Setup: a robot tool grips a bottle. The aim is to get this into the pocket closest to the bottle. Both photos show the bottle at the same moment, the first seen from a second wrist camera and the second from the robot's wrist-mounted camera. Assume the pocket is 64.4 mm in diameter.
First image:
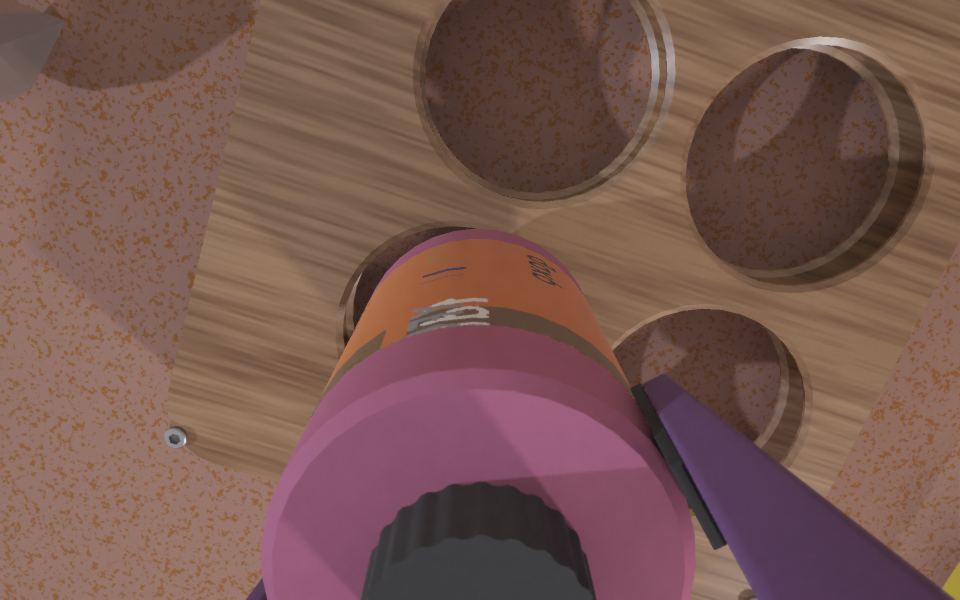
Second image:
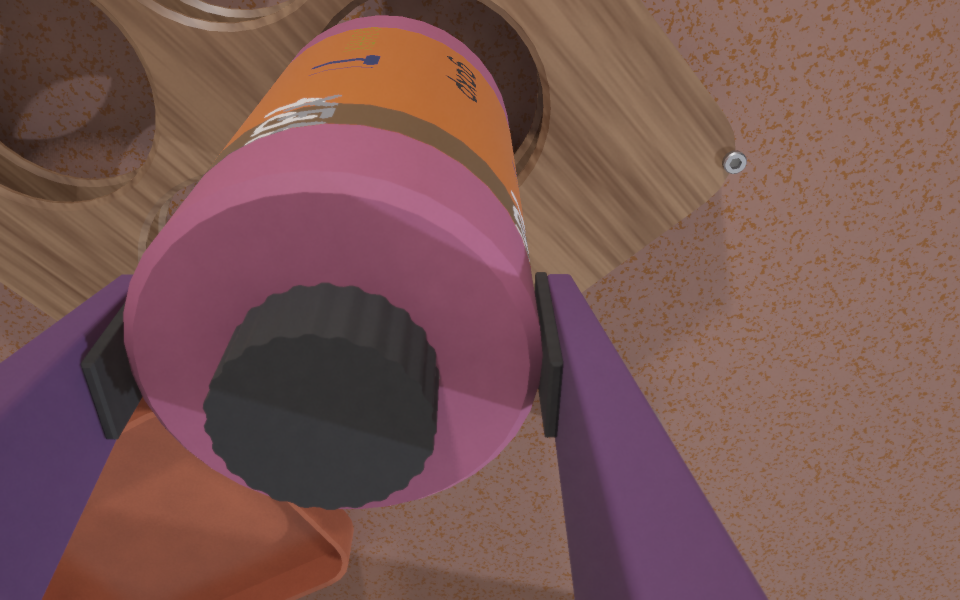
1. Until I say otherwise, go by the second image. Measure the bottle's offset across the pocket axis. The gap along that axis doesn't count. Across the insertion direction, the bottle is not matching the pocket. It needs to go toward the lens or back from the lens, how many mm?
Toward the lens, 2.9 mm.
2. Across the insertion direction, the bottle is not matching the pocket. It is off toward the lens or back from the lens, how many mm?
Back from the lens, 2.9 mm.
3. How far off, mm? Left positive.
7.7 mm
